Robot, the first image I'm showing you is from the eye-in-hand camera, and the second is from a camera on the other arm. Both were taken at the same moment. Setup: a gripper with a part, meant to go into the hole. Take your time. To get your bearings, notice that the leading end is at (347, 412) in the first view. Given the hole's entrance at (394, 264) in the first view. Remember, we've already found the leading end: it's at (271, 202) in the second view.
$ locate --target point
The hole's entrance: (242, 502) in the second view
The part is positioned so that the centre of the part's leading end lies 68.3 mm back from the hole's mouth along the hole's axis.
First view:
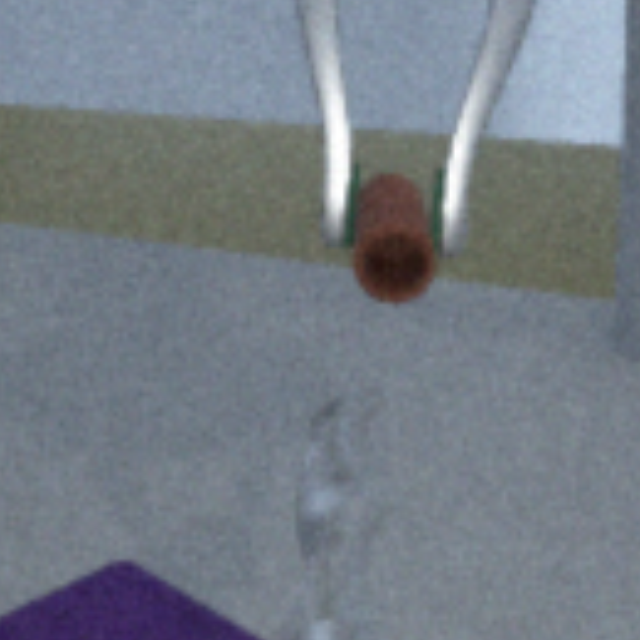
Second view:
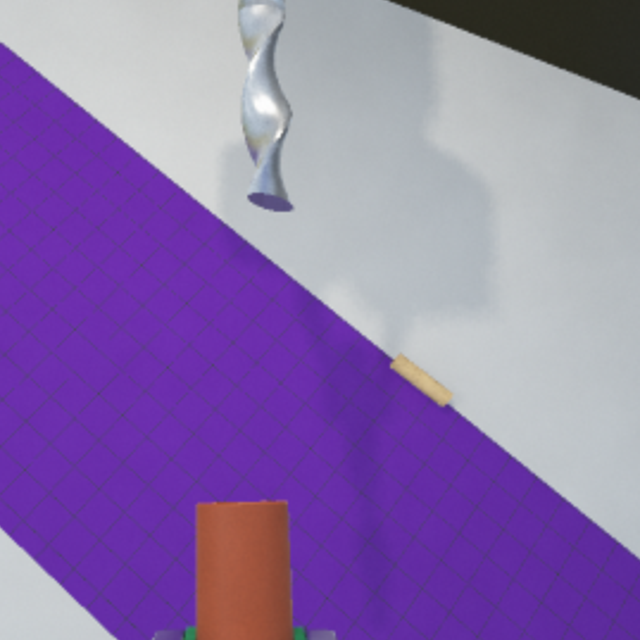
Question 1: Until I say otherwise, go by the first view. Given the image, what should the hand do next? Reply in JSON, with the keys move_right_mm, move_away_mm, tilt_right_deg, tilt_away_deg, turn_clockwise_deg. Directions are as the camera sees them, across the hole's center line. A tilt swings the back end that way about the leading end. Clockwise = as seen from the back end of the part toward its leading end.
{"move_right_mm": 8.9, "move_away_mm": -5.4, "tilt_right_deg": 0, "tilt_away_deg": -4, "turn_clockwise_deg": 0}
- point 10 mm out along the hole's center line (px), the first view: (395, 276)
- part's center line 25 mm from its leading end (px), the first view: (344, 495)
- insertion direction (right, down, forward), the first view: [0.06, -0.22, 0.97]
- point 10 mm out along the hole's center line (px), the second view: (241, 450)
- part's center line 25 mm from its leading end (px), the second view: (266, 117)
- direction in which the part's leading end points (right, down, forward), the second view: [0.03, 0.95, -0.32]
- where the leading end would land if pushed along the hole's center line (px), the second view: (282, 500)
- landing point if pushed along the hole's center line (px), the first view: (353, 289)
